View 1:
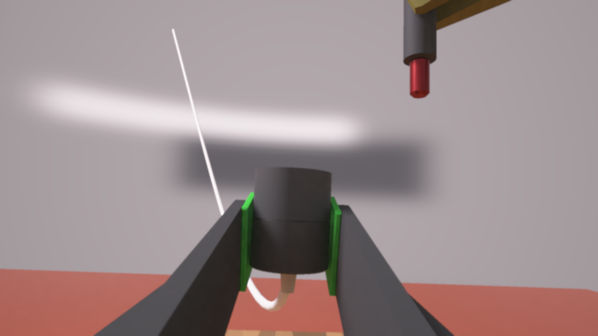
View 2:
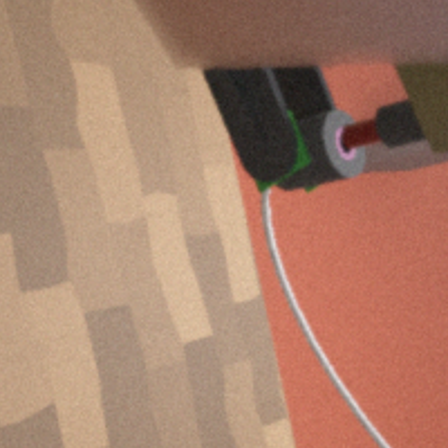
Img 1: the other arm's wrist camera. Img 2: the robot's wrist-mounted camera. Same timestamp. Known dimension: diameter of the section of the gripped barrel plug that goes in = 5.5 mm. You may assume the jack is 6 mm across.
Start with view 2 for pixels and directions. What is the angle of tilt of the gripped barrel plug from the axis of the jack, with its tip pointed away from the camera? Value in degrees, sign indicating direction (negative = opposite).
0
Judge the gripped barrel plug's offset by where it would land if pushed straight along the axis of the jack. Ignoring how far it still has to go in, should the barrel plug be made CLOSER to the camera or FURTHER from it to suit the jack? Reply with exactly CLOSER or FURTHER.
FURTHER
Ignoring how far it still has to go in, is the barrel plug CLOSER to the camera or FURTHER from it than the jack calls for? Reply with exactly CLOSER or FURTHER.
CLOSER
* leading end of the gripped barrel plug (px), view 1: [419, 96]
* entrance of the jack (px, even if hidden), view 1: [293, 172]
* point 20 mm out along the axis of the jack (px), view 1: [297, 98]
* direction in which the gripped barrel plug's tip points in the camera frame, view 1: [-0.05, 0.99, -0.13]
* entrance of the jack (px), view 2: [345, 143]
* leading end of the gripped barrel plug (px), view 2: [346, 137]
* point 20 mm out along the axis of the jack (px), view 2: [403, 128]
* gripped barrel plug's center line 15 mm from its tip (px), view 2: [402, 123]
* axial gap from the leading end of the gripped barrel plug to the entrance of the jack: 24.6 mm
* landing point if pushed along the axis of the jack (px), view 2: [264, 158]
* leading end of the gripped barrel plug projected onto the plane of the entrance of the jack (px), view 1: [419, 181]
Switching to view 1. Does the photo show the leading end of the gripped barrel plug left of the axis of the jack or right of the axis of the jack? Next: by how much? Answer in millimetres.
right, 33.3 mm
